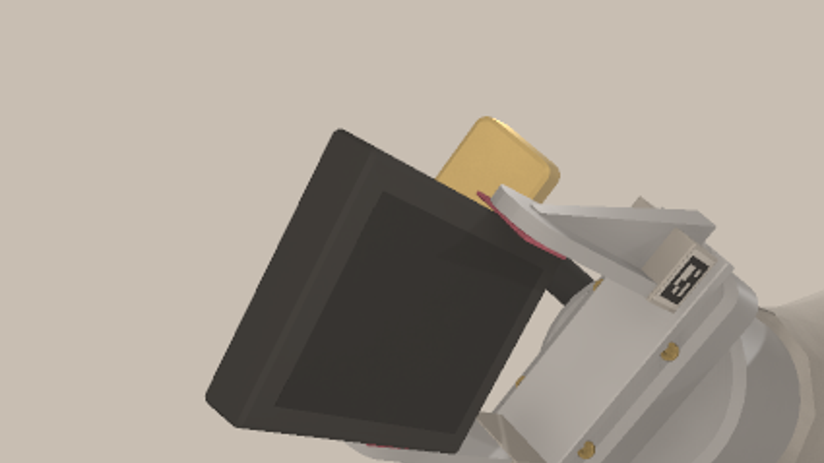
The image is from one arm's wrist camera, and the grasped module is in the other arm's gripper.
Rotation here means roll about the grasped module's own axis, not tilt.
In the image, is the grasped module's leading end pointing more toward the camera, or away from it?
Toward
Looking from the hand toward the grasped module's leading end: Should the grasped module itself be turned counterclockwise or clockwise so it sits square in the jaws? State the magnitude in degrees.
Counterclockwise, 12 degrees
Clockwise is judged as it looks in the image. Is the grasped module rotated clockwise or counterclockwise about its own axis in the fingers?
Counterclockwise
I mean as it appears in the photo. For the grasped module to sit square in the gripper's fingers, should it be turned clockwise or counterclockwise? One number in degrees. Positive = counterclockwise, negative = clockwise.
-12
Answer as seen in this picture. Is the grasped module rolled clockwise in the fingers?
No
